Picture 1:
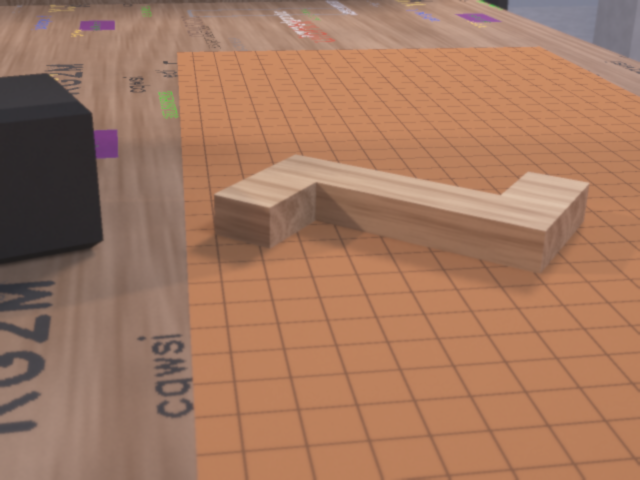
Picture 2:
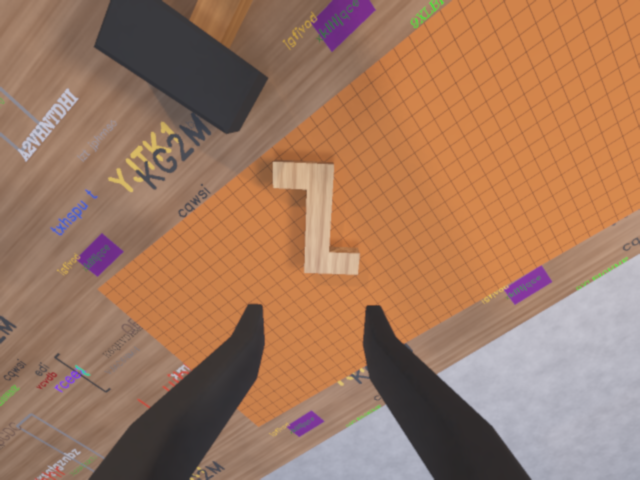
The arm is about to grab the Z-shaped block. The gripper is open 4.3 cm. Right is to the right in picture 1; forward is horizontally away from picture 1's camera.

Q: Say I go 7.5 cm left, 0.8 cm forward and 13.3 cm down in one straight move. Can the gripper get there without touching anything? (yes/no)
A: no
